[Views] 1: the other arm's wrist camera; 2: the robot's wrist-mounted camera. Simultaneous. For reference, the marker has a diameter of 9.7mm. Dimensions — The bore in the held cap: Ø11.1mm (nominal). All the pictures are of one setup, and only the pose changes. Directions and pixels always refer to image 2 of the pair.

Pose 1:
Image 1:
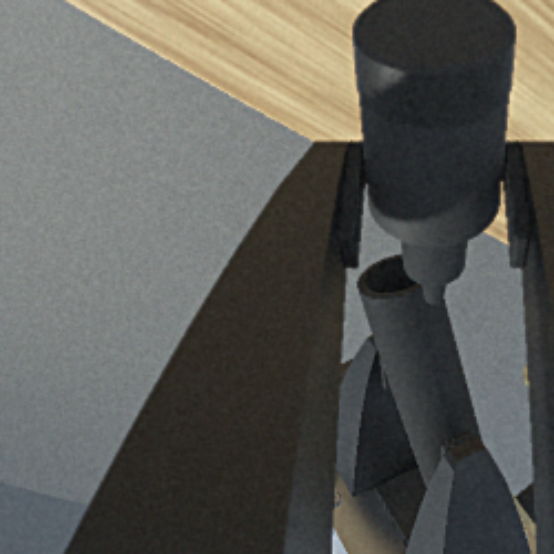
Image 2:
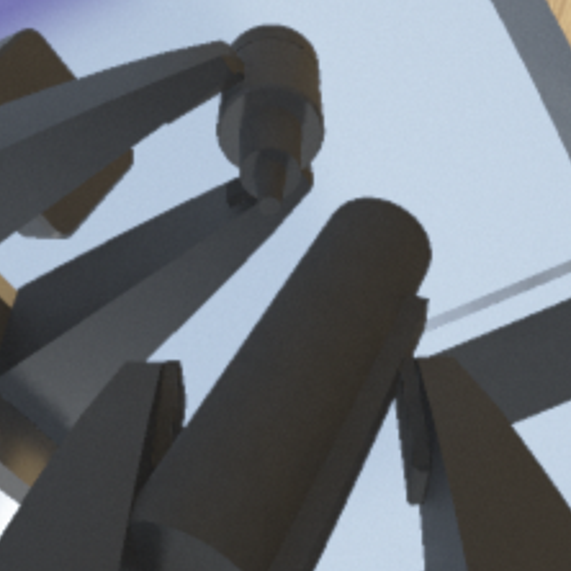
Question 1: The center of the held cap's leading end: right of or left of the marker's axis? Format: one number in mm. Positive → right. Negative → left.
14
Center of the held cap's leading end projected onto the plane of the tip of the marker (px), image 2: [371, 203]
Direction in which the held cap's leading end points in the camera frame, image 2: [0.40, -0.59, 0.70]
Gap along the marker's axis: 10 mm

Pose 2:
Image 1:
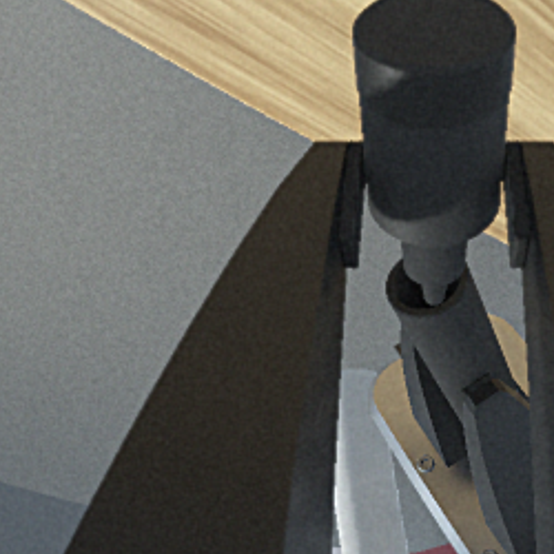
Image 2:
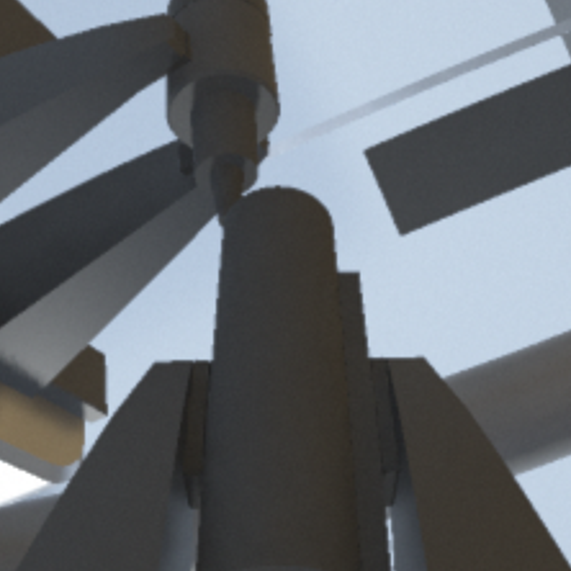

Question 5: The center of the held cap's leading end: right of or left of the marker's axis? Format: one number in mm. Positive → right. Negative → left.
6

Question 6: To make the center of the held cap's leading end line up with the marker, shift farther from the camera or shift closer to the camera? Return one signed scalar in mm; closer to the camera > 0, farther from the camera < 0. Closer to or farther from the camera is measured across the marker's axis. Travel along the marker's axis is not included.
-2
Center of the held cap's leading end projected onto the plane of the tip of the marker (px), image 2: [275, 207]
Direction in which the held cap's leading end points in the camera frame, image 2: [0.01, -0.67, 0.74]
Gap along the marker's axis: 4 mm

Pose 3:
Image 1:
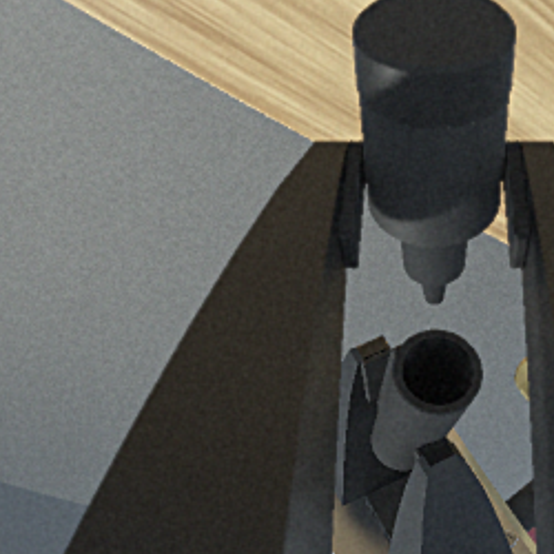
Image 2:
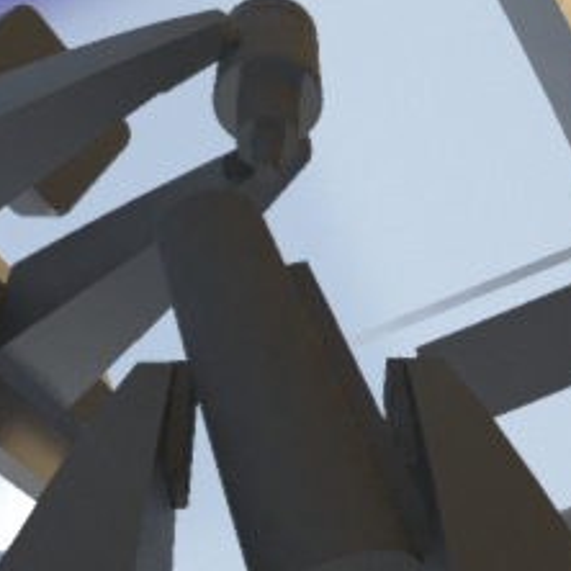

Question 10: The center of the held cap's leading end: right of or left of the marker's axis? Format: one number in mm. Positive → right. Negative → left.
-7

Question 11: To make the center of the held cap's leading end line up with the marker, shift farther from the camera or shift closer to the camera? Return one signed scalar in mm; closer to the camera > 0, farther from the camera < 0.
4
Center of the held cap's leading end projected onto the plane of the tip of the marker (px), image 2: [214, 196]
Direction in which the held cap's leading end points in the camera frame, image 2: [-0.26, -0.65, 0.72]
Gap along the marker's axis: 9 mm

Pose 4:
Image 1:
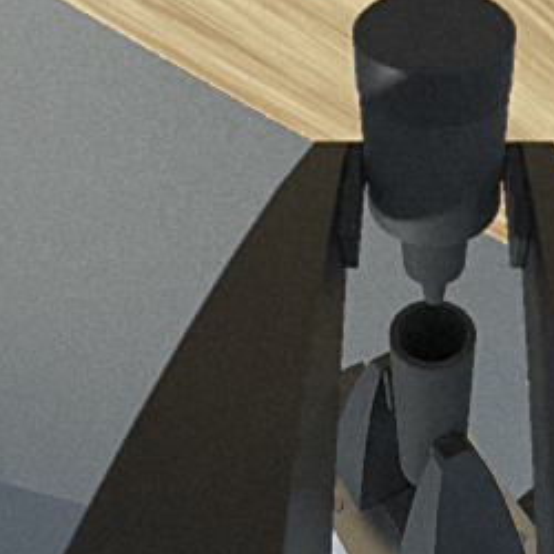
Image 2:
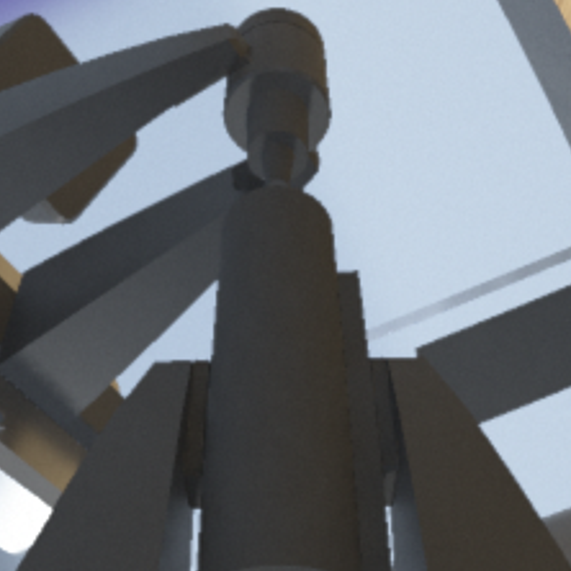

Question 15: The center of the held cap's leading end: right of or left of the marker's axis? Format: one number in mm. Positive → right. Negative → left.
0

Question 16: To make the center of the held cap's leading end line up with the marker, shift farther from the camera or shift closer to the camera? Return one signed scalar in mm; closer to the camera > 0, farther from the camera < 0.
0
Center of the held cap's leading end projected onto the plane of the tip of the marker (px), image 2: [277, 190]
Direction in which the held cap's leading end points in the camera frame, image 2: [0.00, -0.67, 0.74]
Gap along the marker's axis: 9 mm
